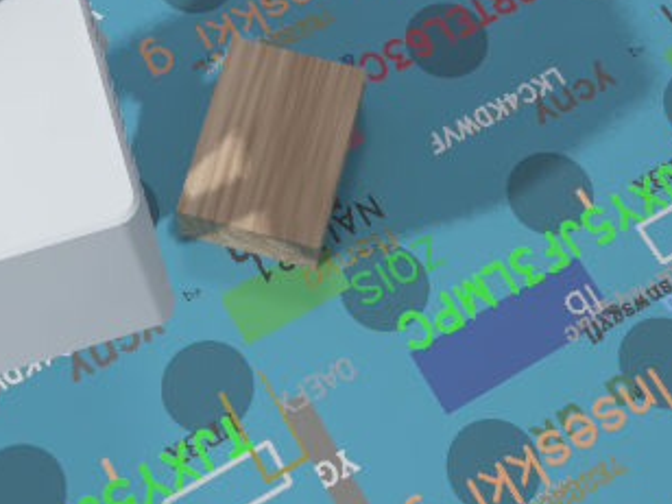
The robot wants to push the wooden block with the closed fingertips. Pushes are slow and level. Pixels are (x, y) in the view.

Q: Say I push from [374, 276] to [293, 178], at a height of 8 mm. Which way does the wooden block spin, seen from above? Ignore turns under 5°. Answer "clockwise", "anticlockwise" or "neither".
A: clockwise
